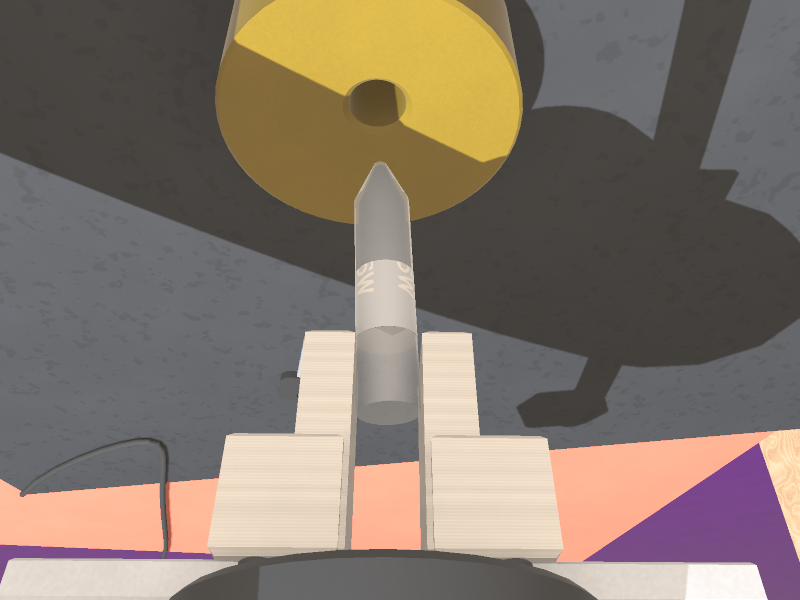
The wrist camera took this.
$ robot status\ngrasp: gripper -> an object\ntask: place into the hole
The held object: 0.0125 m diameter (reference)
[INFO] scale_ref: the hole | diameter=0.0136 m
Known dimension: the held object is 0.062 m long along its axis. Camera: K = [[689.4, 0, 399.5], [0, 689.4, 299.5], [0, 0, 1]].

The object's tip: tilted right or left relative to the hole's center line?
Left
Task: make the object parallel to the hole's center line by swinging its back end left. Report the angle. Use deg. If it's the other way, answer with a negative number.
2
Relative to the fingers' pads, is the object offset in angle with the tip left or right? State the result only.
Left
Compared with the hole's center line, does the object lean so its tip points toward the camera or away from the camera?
Toward
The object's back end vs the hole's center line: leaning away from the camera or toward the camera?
Away
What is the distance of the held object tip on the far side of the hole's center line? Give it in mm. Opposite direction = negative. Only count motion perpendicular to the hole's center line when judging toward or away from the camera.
9
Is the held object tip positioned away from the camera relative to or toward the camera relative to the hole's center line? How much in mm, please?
Away, 9 mm
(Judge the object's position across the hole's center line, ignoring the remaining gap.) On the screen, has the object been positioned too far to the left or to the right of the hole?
It has been positioned too far to the right.
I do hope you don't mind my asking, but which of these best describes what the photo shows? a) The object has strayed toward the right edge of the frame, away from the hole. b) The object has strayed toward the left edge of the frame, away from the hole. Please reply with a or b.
a
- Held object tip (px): [380, 165]
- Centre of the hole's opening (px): [377, 107]
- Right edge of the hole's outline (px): [406, 108]
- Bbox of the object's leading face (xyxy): [373, 161, 386, 170]
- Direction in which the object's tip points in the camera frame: [-0.04, -0.86, 0.51]
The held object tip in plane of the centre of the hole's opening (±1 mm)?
No
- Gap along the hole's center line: 10 mm
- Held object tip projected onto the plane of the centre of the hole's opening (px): [380, 138]
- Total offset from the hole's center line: 9 mm
